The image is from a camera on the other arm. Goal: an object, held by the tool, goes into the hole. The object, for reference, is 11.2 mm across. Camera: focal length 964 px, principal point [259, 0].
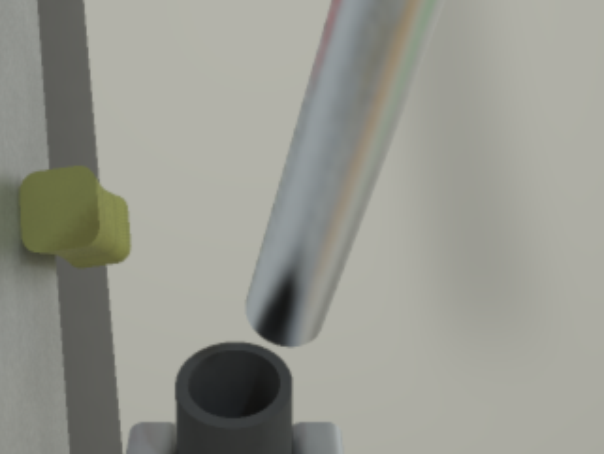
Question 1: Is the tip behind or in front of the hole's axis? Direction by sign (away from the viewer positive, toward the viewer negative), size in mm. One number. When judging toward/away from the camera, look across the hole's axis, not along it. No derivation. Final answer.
11
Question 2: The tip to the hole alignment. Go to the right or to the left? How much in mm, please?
7 mm left
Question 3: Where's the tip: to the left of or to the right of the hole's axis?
right
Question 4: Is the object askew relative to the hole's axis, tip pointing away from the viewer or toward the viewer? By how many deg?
16.0° away
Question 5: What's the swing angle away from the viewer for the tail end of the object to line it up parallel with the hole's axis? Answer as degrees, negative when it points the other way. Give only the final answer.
16.0
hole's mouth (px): [234, 382]
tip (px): [284, 310]
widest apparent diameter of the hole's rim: 92 px
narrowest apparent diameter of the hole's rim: 68 px
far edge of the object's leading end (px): [286, 277]
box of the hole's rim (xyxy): [187, 350, 280, 418]
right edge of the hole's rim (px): [280, 382]
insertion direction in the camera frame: [0.00, 0.93, 0.37]
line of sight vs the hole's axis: 46.9°
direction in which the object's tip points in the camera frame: [-0.18, 0.78, 0.60]
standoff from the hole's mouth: 3 mm
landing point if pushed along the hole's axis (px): [284, 326]
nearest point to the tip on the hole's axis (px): [233, 366]
